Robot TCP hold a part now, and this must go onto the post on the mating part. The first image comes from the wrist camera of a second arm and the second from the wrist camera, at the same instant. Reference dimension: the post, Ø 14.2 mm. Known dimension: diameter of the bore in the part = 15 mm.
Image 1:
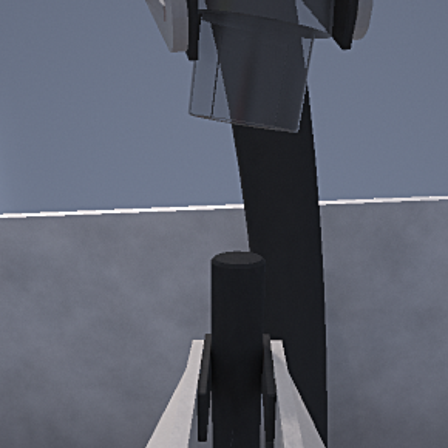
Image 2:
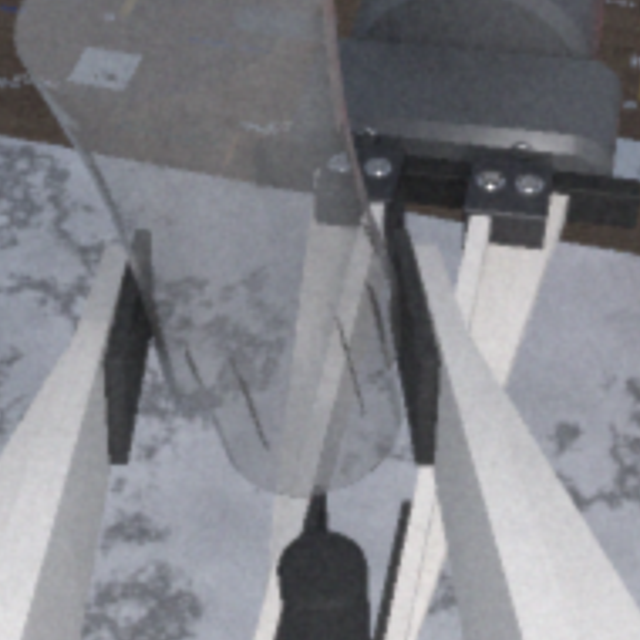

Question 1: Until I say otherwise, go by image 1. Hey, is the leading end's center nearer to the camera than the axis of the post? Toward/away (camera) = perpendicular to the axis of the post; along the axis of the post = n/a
Yes
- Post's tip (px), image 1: [238, 257]
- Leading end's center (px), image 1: [243, 123]
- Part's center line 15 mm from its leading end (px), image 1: [253, 50]
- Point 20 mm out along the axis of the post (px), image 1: [239, 177]
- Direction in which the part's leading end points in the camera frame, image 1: [-0.15, 0.91, 0.40]
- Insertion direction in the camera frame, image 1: [-0.01, 0.90, 0.43]
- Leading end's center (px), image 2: [311, 419]
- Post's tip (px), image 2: [322, 566]
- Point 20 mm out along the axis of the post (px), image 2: [315, 493]
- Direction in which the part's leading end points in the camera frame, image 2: [0.23, 0.65, 0.73]
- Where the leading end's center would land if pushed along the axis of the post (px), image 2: [322, 544]
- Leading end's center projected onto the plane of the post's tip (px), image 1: [241, 261]
